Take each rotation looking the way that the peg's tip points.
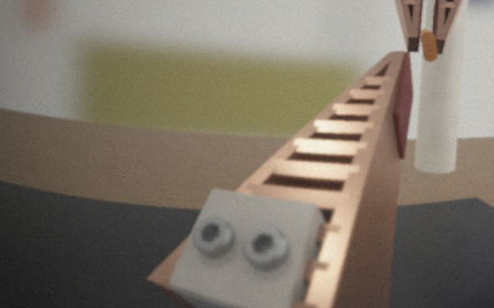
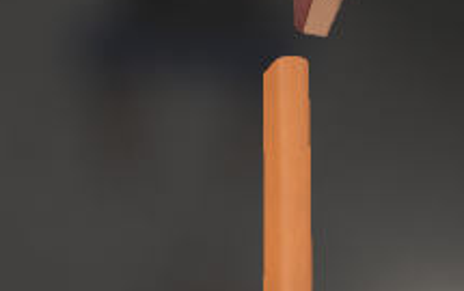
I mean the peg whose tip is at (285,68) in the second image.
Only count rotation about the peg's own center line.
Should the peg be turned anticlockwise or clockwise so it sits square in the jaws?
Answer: Anticlockwise

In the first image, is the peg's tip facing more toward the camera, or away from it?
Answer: Toward
